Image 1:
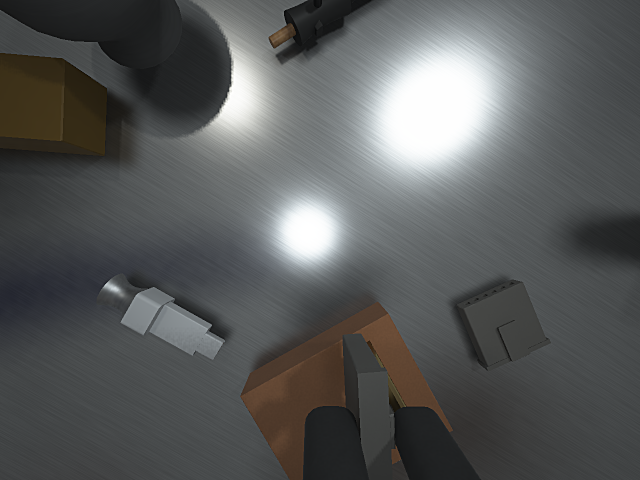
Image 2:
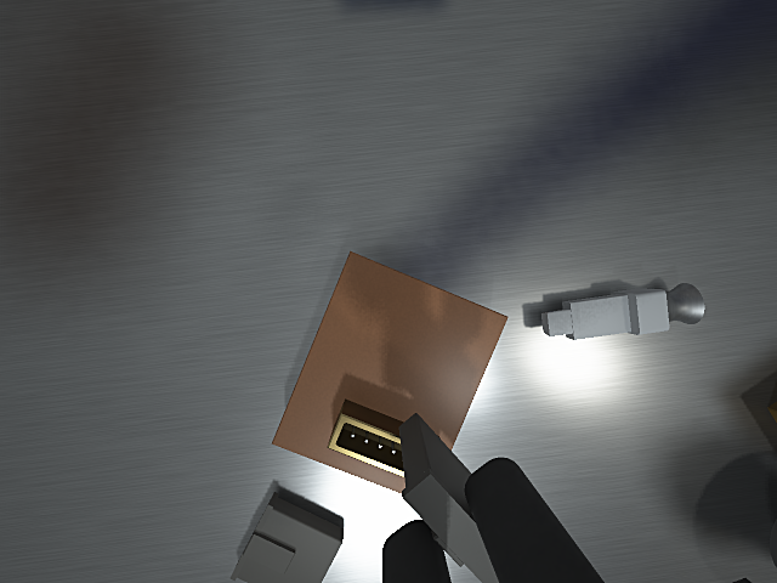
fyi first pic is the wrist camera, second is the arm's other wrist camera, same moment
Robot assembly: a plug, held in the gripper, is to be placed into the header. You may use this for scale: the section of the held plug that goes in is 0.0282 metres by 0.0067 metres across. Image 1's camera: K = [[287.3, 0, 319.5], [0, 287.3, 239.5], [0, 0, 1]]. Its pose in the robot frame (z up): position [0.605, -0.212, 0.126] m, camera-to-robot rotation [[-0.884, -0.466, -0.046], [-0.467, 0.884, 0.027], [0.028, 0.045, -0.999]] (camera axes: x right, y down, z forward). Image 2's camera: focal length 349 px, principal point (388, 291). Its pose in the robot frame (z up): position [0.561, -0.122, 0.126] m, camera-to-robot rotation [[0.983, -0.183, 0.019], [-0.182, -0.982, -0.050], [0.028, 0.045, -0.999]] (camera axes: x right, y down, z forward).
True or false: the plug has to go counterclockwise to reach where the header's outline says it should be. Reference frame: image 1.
True.
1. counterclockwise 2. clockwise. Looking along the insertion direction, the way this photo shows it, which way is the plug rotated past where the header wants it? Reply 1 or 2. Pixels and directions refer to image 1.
2
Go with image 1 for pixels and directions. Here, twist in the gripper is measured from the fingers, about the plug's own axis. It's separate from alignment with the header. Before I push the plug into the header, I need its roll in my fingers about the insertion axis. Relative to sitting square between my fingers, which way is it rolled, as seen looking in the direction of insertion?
Counterclockwise
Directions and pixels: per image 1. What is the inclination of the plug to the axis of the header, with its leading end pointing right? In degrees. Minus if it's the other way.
-2
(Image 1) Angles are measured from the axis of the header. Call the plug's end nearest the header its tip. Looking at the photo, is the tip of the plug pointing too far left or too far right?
It's pointing too far left.
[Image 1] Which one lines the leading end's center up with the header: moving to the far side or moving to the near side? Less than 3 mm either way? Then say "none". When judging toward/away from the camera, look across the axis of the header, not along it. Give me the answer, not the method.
Far side
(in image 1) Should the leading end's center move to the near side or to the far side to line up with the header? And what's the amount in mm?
13.0 mm to the far side
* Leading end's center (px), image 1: (353, 374)
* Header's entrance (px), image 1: (385, 401)
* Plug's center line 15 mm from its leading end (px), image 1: (363, 399)
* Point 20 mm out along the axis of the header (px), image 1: (403, 445)
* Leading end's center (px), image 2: (439, 455)
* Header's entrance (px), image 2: (387, 452)
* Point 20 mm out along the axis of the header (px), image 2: (389, 497)
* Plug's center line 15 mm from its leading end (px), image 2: (450, 490)
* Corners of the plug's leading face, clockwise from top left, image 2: (397, 427), (416, 411), (480, 483), (462, 498)
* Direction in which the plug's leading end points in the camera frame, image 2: [-0.03, -0.09, 1.00]
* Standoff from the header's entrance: 0.7 mm
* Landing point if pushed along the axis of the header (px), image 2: (439, 454)
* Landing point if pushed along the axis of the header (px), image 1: (353, 373)
